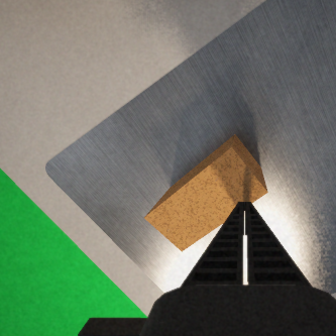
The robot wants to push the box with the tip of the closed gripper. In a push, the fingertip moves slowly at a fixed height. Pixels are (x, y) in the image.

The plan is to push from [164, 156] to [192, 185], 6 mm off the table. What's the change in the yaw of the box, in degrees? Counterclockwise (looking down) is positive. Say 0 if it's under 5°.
30
